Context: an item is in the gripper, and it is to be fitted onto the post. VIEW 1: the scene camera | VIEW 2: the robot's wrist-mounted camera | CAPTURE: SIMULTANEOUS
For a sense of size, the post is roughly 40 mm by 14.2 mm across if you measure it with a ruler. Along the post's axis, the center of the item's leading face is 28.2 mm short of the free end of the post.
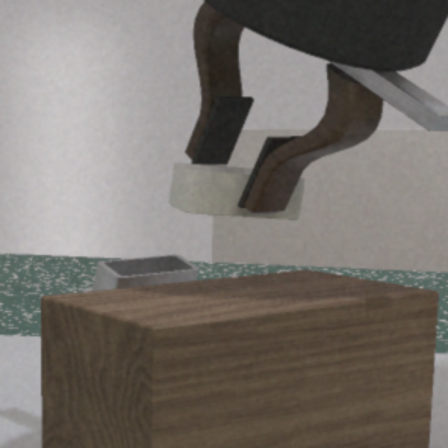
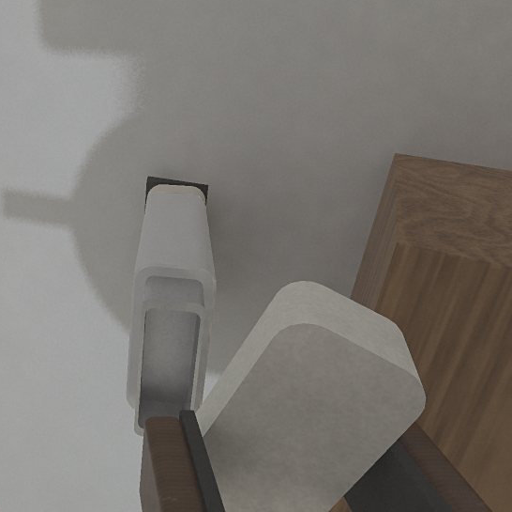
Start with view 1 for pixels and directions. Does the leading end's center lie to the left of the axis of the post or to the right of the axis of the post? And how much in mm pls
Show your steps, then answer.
Leading end at (233, 211), post at (149, 265)
Gap along the axis ≈ 28.2 mm
Pushed straight on, it lands at (214, 282)
Its miss has a component of 67.7 px to the right
Scale that way ≈ 2.7 px/mm
Offset = 67.7 / 2.7 = 25.1 mm
So: right, 25.1 mm

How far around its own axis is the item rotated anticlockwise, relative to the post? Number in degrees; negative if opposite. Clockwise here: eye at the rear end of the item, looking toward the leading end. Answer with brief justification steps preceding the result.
Across its leading end, its midline runs from (174, 207) to (291, 215)
Matched to the post, that would run from (186, 212) to (278, 211)
So it's rolled about 21° clockwise
So: -21

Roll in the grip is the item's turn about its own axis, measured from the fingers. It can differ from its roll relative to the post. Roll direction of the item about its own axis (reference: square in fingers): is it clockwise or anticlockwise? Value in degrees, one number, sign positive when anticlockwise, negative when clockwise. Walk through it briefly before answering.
Across its leading end, its midline runs from (174, 207) to (291, 215)
Square in the fingers, that would run from (186, 212) to (277, 210)
So it's rolled about 22° clockwise
So: -22

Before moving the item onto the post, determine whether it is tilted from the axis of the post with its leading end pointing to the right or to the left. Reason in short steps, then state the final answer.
Leading end at (233, 211)
10 mm back along its center line: (238, 184)
If it were straight, that would be at (240, 185)
The difference has a component of 3.0 px to the left
At about 2.83 px/mm, that's 3.0 / 2.83 = 1.1 mm
Its rear end leans asin(1.1 / 10) = 6° that way, so its leading end points to the right
So: right

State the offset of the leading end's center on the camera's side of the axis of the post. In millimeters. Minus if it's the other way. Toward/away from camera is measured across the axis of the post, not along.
0.2

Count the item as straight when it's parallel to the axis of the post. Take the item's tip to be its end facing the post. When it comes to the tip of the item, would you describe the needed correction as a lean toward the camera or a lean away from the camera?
Away

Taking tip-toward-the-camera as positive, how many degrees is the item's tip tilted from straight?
9 degrees
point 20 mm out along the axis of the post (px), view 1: (161, 216)
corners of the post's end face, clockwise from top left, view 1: (95, 261), (178, 254), (201, 269), (117, 278)
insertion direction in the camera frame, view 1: [-0.18, 0.89, 0.42]
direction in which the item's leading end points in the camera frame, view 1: [-0.11, 0.96, 0.26]
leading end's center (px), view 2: (276, 402)
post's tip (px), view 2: (167, 374)
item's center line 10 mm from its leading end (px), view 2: (274, 440)
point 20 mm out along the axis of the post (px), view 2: (165, 433)
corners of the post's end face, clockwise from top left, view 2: (142, 297), (206, 304), (189, 443), (133, 435)
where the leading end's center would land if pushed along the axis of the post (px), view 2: (255, 318)

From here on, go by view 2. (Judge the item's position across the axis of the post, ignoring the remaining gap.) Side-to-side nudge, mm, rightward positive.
-20.7 mm

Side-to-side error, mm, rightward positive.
20.7 mm

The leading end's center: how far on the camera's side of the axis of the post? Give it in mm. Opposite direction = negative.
14.2

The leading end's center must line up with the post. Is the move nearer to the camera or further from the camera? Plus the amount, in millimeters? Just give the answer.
further, 14.2 mm

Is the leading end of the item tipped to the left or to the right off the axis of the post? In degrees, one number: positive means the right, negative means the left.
10
